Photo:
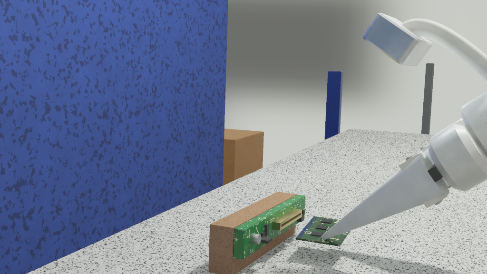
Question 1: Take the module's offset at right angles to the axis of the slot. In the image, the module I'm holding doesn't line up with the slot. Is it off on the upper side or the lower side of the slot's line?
lower
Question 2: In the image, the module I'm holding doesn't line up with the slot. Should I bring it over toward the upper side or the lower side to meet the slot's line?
upper
